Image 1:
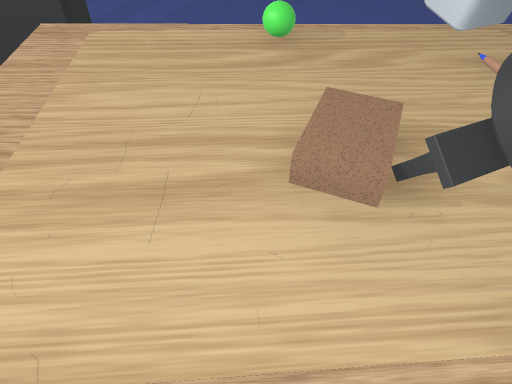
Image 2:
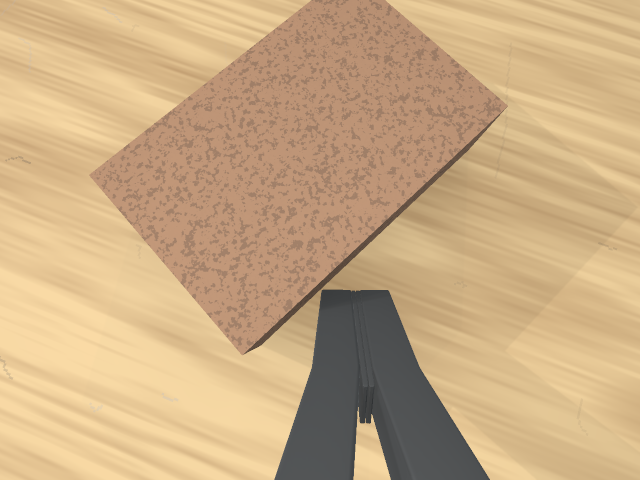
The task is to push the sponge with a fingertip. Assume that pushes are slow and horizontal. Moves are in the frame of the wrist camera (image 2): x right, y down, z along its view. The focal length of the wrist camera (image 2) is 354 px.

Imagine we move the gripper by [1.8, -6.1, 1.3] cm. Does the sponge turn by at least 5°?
Yes.

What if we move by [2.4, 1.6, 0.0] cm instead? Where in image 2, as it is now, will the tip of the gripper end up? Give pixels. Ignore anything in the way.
[433, 358]

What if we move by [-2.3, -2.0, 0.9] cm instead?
[281, 240]

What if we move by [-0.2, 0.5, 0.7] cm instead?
[347, 316]

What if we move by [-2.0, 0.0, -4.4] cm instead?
[265, 351]
